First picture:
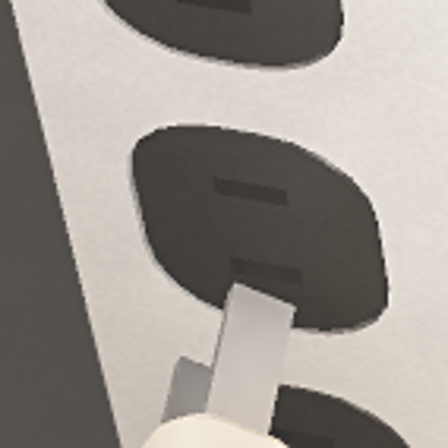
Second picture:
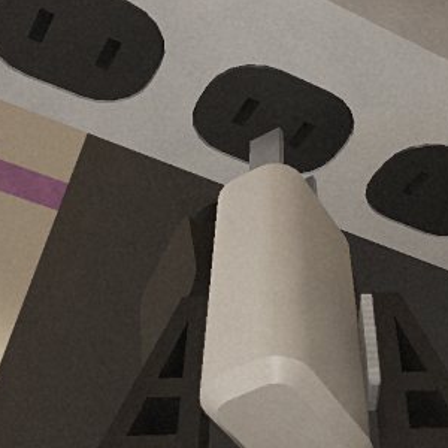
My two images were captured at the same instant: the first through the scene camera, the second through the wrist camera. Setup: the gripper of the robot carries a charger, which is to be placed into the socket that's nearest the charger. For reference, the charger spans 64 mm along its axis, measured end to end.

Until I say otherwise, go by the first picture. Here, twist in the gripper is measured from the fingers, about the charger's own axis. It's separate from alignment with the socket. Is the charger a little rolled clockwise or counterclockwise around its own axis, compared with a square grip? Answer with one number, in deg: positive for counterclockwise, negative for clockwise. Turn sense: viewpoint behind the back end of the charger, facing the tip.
+29
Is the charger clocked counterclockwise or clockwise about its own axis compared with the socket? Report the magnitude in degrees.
Clockwise, 30°
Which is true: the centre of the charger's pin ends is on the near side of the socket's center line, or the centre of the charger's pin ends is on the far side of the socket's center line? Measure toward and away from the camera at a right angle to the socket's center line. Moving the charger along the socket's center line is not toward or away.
Far side
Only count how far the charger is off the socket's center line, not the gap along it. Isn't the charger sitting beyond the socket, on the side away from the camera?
Yes
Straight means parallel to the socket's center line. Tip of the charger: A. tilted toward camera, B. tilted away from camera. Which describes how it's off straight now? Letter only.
B
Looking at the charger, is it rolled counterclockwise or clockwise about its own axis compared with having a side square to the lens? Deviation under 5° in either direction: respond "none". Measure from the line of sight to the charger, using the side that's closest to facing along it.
Clockwise
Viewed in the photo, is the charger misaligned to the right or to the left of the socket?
Right
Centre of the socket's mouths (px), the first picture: (258, 232)
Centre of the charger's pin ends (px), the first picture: (235, 332)
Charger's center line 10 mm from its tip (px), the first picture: (216, 417)
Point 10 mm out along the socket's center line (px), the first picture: (224, 316)
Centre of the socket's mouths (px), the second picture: (273, 123)
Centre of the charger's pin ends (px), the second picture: (283, 160)
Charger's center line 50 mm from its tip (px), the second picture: (287, 356)
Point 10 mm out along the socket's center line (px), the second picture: (272, 158)
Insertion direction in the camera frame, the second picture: [-0.01, -0.70, 0.71]
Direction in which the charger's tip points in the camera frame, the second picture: [-0.03, -0.56, 0.83]
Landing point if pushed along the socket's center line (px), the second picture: (284, 124)
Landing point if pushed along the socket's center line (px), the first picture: (270, 245)
